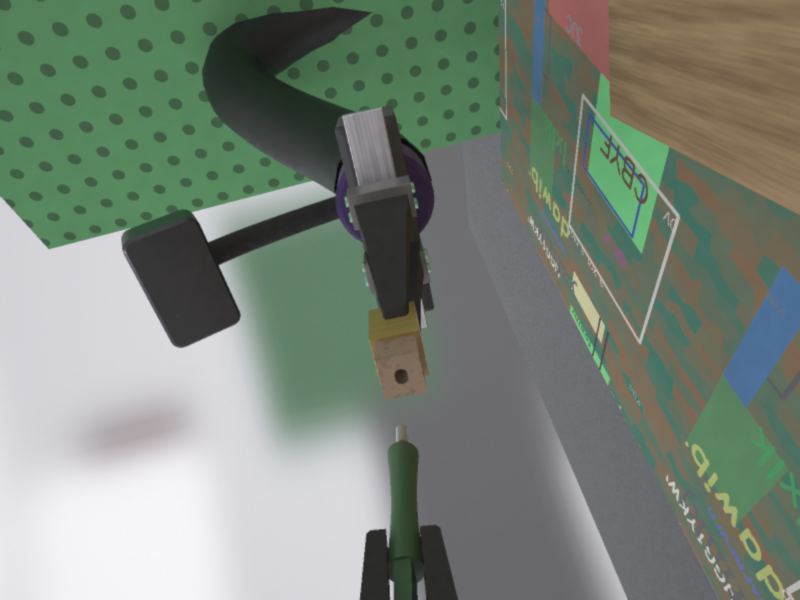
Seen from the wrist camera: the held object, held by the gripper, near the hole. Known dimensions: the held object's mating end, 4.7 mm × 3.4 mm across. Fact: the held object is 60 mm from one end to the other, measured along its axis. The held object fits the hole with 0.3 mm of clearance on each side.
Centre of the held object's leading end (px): [402, 430]
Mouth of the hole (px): [401, 376]
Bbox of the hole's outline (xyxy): [394, 369, 408, 384]
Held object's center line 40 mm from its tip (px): [405, 553]
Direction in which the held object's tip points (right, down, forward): [-0.01, -0.47, 0.88]
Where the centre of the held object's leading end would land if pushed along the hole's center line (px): [400, 406]
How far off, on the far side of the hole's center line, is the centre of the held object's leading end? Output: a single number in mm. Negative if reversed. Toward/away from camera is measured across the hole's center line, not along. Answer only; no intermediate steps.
10.3
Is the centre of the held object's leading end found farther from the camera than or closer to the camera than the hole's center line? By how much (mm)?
Farther, 10.3 mm
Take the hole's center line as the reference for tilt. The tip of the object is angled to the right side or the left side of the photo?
It is angled to the right side.
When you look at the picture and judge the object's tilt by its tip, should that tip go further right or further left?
The tip should go further left.
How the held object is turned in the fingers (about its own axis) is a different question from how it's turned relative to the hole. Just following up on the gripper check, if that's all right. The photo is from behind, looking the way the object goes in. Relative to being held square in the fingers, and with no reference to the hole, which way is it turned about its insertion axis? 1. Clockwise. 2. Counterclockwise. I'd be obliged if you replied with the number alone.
2
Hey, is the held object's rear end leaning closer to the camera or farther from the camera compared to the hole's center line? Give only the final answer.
Farther
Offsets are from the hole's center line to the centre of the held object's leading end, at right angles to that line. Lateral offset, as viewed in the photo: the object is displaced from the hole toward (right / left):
Left
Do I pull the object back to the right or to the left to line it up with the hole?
right
